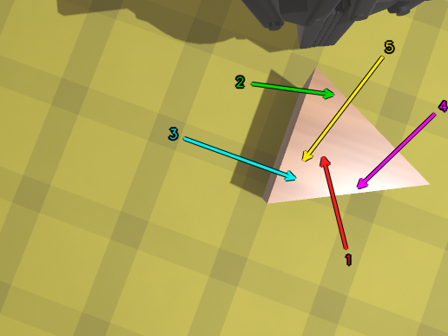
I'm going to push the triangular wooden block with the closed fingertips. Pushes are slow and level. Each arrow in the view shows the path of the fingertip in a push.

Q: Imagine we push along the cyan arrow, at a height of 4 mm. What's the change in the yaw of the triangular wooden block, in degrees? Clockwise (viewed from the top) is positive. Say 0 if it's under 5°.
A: -33
